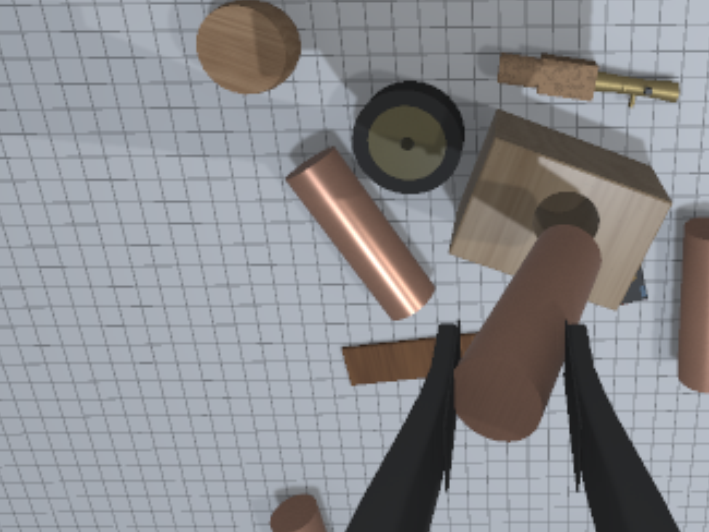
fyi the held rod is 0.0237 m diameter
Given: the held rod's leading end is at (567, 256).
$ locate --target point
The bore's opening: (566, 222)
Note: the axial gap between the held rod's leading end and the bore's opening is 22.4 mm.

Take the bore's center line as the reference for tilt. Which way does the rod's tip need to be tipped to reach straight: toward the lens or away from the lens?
Toward the lens, by 3.9°.
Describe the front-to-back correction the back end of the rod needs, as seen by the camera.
Leaning away from the camera
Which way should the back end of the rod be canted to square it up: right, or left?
It should be canted right.
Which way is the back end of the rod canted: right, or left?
It's canted left.
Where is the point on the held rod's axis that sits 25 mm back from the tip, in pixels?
(548, 292)
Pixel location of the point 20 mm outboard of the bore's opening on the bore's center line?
(570, 247)
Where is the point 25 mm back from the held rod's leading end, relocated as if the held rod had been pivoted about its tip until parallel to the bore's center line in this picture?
(573, 295)
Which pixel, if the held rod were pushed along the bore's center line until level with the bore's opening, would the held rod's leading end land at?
(562, 227)
